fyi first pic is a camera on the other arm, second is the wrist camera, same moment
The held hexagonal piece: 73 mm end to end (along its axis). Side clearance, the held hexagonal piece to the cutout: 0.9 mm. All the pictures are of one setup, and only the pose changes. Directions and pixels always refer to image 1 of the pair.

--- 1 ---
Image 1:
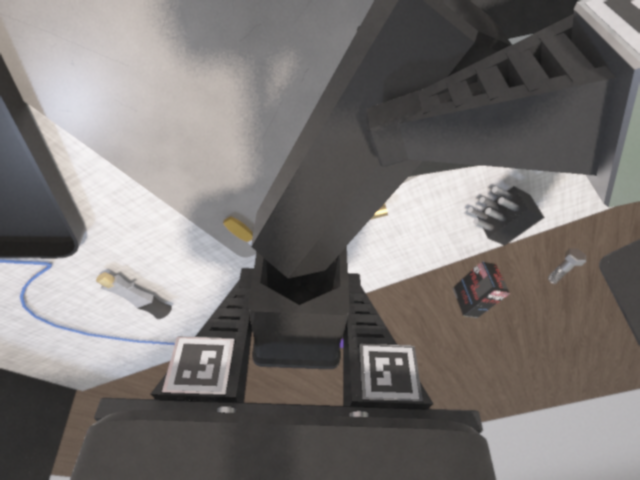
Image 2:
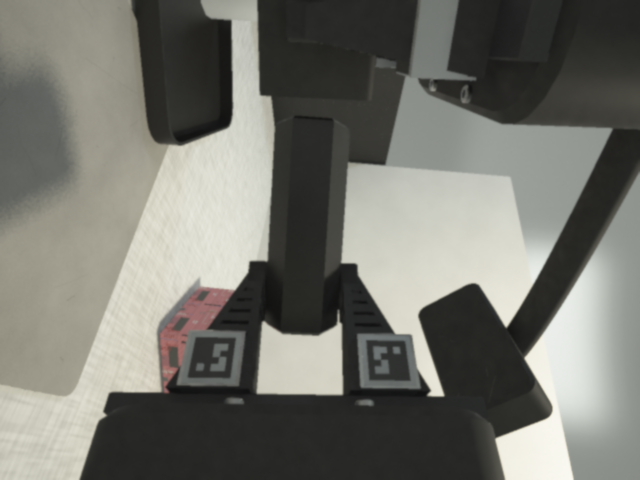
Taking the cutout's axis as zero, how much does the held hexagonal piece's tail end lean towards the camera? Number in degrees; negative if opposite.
-1
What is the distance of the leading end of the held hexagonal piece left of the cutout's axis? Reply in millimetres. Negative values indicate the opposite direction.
4.0
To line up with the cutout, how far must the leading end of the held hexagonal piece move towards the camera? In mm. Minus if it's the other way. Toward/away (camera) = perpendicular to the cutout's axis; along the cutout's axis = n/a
0.5
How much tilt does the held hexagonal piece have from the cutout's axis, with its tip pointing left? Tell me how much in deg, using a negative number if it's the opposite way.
23
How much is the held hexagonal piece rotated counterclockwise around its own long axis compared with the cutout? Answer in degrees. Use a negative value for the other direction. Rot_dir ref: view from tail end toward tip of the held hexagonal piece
0
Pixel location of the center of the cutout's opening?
[301, 265]

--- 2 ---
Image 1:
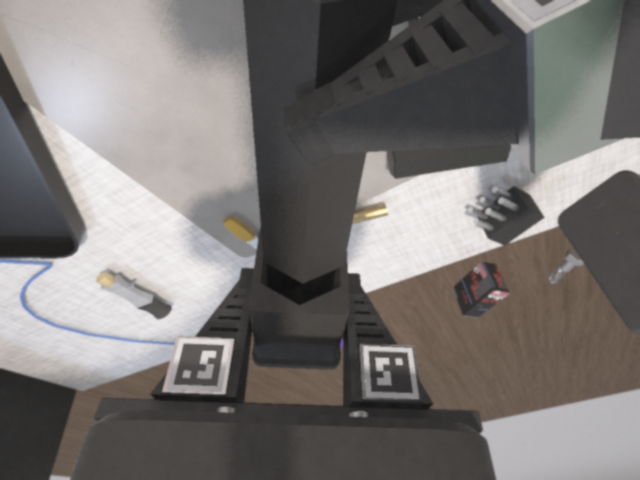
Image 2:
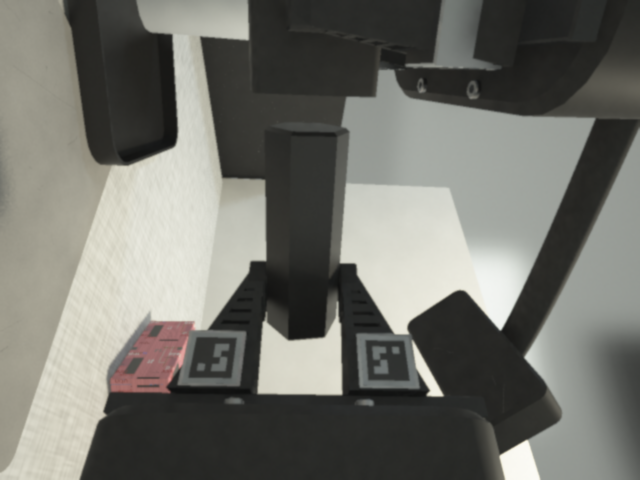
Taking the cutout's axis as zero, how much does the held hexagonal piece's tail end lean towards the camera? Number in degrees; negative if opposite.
0
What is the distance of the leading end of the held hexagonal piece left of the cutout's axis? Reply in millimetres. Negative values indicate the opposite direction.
-0.7
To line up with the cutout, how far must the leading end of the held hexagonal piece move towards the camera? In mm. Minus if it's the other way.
-0.2
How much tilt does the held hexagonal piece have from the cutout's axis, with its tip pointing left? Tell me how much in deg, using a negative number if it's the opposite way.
0
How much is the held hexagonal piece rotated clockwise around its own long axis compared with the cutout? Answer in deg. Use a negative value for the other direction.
0
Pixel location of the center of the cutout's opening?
[301, 265]
